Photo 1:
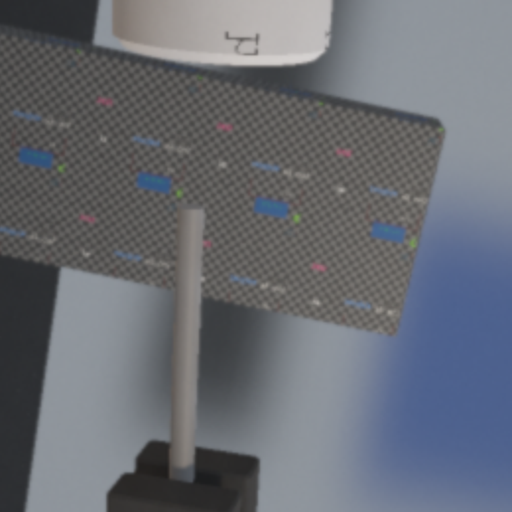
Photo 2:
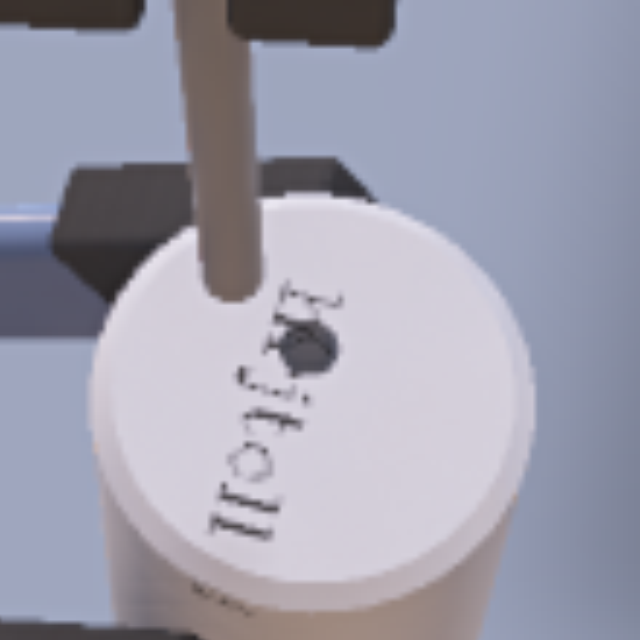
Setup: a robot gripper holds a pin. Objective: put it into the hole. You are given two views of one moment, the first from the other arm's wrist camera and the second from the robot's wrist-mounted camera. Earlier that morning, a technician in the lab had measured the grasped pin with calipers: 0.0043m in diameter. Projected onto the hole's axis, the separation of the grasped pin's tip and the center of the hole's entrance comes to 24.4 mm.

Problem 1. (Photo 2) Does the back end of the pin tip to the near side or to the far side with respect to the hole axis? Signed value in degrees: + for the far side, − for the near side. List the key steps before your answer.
If it were straight, the pin would be seen about 25° from end-on
It's seen about 25° from end-on
Its back end leans 25 - 25 = 0°
Answer: 0
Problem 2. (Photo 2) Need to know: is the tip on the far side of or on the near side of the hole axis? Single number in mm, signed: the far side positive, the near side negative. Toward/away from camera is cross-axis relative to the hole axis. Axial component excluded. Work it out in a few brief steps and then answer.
Photo 2: tip at (232, 274), hole at (309, 347)
Photo 1: tip at (190, 206), hole at (241, 52)
Let g be the gap along the axis, d the offset away from photo 2's camera, and s the offset to the right in photo 2
s ≈ -5.6 mm
In photo 2 it looks 4.5 mm out along the axis: 0.4 g + 0.92 d + 0.03 s = 4.5
In photo 1 it looks 24.7 mm out along the axis: 0.99 g + 0.04 d - 0.13 s = 24.7
Solving: g = 24.4 mm, d = -5.6 mm
Answer: -5.6
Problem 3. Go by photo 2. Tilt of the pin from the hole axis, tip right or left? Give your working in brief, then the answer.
Tip at (232, 274)
30 mm back along its center line: (213, 45)
If it were straight, that would be at (234, 51)
The difference has a component of 20.7 px left
At about 17.47 px/mm, that's 20.7 / 17.47 = 1.2 mm
Its back end leans asin(1.2 / 30) = 2° that way, so its tip points right
Answer: right
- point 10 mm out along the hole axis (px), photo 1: (238, 115)
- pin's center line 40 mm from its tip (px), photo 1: (182, 433)
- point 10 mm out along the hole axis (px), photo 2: (312, 292)
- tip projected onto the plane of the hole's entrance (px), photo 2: (231, 412)
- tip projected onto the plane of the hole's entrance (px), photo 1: (195, 52)
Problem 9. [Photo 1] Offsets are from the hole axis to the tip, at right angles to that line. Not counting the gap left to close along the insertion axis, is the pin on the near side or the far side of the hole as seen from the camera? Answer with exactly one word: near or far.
near
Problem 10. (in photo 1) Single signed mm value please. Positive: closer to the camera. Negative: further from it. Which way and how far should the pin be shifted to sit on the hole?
-3.6
